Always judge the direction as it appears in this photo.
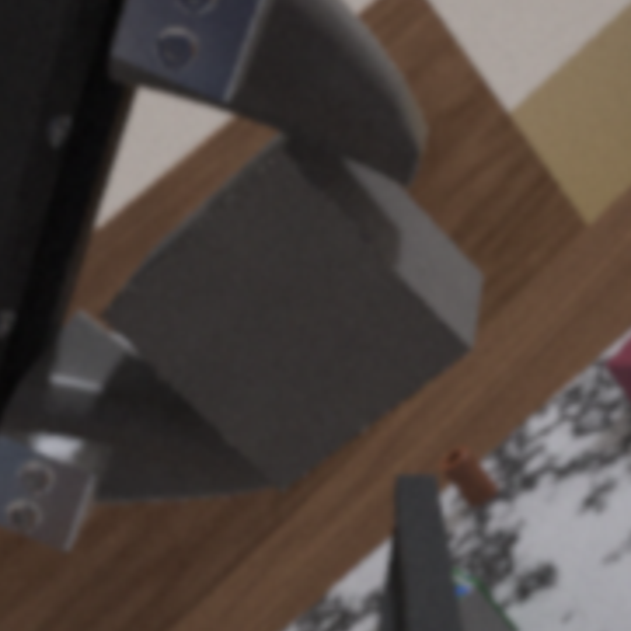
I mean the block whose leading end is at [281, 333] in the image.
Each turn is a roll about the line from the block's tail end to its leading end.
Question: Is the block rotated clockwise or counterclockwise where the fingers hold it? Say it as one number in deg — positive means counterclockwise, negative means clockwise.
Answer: -25

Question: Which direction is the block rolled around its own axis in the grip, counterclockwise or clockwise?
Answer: Clockwise
